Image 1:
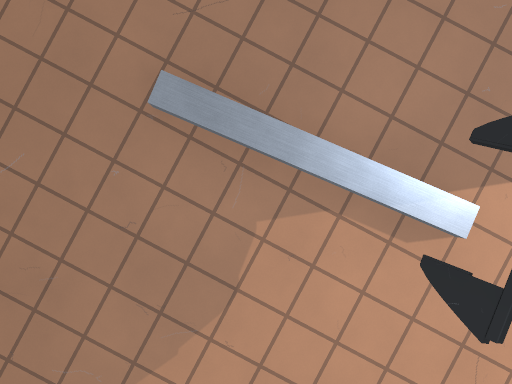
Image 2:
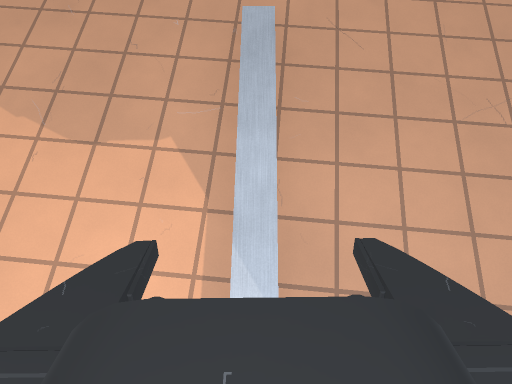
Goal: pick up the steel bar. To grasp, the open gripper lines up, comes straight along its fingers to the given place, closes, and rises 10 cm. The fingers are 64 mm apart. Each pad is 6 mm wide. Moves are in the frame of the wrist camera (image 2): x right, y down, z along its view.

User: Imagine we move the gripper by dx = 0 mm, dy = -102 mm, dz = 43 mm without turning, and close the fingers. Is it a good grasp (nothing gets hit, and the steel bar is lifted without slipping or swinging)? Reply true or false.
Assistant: false

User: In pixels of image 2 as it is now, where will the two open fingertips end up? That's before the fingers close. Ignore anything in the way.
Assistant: (184, 7) and (326, 5)

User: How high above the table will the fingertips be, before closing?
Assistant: 71 mm

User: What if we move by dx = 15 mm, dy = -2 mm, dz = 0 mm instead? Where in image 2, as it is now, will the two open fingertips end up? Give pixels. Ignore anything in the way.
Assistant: (203, 240) and (399, 238)

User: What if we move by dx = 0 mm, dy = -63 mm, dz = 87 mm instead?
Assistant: (201, 115) and (310, 113)

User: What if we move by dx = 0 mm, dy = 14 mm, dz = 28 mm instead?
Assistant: (177, 270) and (333, 269)
